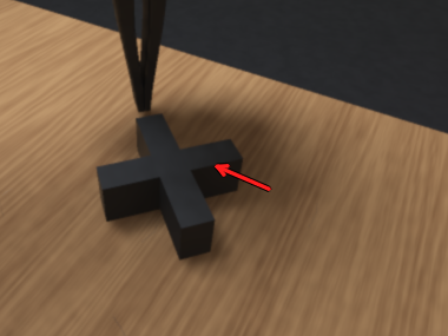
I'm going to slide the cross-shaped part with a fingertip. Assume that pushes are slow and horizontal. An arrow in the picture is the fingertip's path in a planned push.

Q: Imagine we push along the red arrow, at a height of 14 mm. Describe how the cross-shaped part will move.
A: It slides, and turns counterclockwise by about 20° (seen from above).
